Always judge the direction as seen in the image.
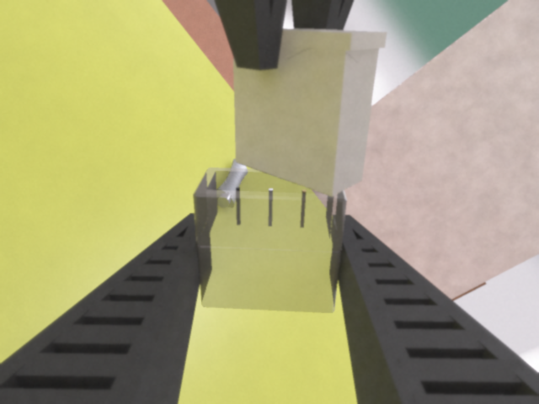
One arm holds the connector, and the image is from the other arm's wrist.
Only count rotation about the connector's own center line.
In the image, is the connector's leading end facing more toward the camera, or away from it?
Away

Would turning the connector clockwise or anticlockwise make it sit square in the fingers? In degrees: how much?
0°
